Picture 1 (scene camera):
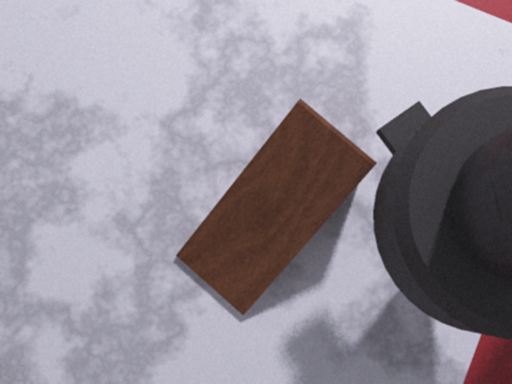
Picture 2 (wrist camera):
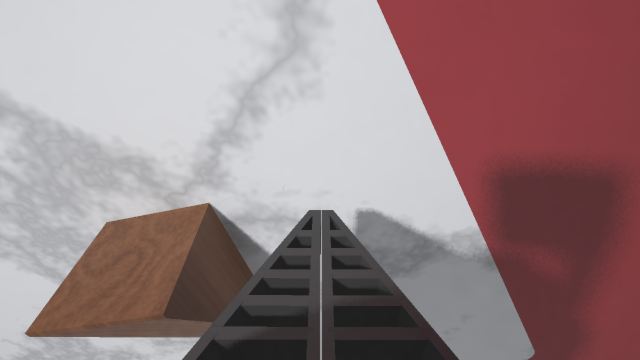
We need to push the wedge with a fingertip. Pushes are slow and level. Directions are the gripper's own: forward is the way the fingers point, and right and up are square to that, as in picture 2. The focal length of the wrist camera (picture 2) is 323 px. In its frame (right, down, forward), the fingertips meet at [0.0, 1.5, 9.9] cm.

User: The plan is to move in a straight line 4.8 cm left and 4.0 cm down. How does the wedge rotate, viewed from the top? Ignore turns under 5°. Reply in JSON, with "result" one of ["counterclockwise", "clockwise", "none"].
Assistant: {"result": "none"}

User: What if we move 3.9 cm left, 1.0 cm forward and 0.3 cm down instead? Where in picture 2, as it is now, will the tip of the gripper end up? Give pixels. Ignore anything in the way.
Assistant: [206, 213]
